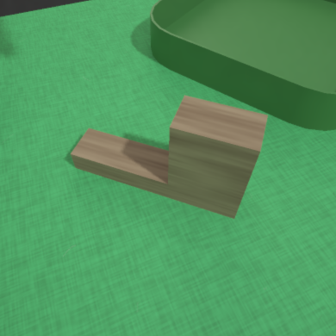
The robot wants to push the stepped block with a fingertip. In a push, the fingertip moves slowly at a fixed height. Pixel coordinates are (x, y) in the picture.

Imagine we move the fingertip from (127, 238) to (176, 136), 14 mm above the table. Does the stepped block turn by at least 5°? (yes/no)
yes
